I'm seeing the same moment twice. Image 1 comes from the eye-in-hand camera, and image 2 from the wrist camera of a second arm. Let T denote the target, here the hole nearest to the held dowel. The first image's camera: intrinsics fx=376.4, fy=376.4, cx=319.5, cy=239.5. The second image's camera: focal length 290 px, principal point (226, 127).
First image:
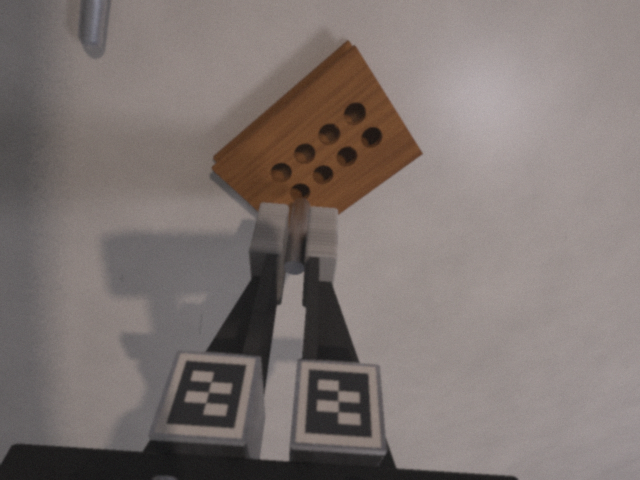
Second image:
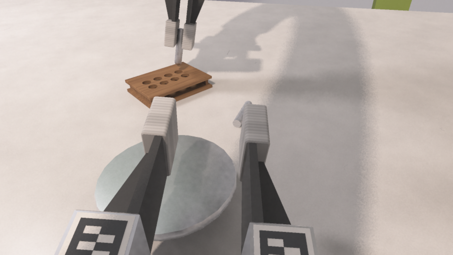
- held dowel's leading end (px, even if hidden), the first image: (302, 201)
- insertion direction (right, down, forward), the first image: [-0.16, -0.59, 0.79]
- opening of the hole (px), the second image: (178, 71)
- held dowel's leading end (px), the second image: (177, 65)
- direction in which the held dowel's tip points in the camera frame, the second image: [-0.17, 0.89, 0.43]
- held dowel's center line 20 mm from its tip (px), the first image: (297, 238)
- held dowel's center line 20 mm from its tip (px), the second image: (179, 43)
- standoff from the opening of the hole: 6.8 mm
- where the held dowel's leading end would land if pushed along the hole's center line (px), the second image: (178, 71)
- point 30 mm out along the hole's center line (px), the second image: (174, 40)
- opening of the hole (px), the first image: (300, 192)
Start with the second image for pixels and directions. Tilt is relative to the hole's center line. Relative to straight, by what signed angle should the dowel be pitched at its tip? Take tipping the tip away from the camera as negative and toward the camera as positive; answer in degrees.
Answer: -6°
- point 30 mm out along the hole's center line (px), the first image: (311, 237)
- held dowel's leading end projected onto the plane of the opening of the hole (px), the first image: (299, 192)
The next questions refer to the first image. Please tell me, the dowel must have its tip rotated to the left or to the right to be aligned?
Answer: To the left.
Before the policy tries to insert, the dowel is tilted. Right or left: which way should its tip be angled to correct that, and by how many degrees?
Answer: Left, 13 degrees
